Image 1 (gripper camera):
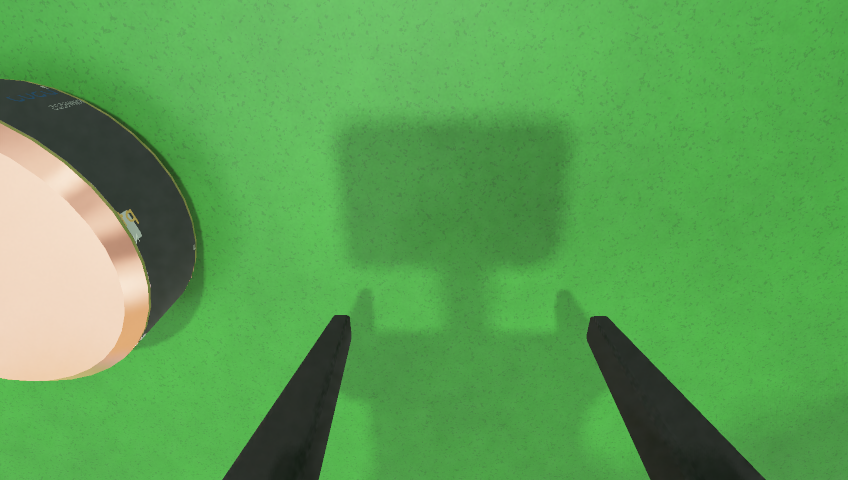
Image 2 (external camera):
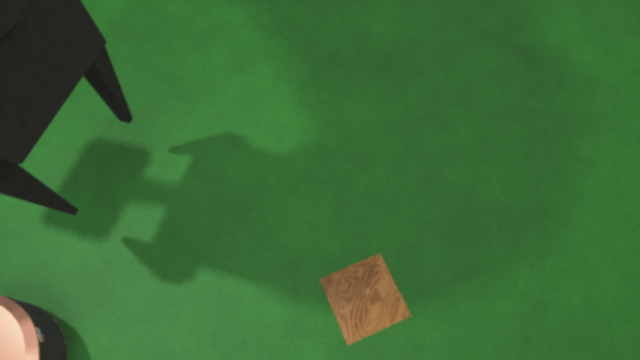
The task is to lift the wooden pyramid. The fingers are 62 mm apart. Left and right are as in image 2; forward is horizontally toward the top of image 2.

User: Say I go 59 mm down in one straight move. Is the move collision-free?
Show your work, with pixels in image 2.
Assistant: Path of the gripper's tip: [100, 162] to [138, 201]
Height above the table: 38 mm to -21 mm
After 38 mm, a finger hits the table at [100, 229].
Answer: No.
